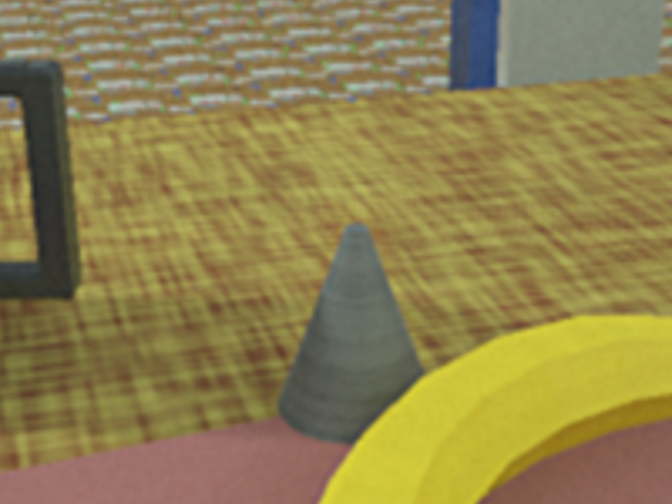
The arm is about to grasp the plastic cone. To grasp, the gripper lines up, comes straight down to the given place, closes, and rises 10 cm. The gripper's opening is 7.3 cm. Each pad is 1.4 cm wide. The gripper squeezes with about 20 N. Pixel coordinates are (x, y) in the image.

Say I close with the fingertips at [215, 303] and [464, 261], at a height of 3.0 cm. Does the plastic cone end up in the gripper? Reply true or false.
false
